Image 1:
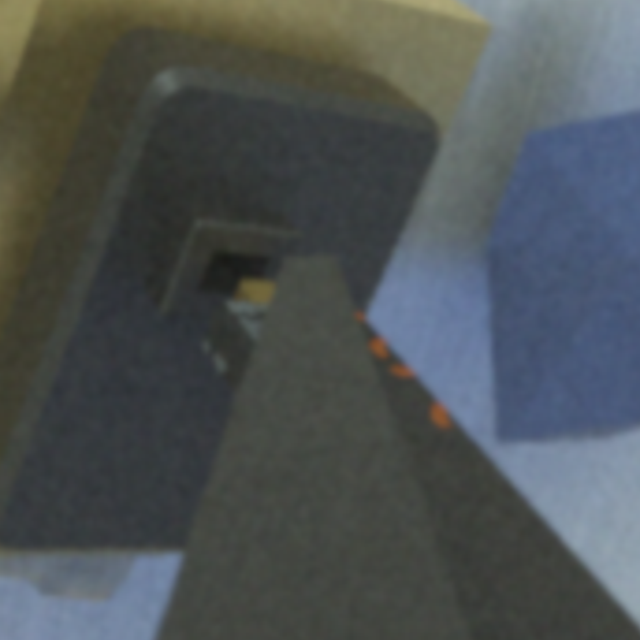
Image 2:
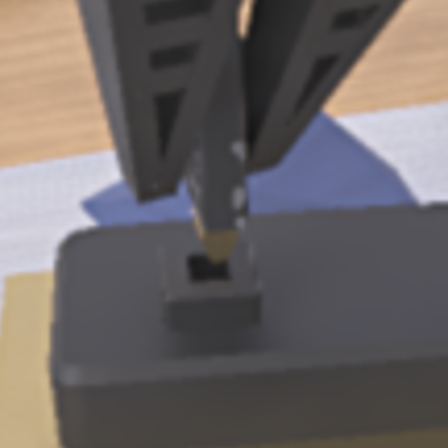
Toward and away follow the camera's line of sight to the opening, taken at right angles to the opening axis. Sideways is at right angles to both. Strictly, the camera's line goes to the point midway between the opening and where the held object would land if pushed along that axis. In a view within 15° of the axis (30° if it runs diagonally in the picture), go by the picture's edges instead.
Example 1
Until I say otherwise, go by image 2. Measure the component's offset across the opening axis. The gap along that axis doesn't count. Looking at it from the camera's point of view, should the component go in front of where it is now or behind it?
front

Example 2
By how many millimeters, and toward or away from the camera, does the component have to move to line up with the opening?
2.2 mm toward the camera.

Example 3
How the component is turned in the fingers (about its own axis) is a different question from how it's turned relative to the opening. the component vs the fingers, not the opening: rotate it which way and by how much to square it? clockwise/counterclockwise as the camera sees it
counterclockwise, 20°

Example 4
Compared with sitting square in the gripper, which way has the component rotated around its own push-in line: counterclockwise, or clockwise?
It has rotated clockwise, by 20 degrees.

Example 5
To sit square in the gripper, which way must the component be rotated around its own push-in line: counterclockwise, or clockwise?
It must be rotated counterclockwise, by 20 degrees.

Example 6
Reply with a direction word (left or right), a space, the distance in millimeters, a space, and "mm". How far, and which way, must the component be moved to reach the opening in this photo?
left 1.0 mm

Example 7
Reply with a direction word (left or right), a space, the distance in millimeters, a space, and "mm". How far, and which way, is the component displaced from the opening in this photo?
right 1.0 mm

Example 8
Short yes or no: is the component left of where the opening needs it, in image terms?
No
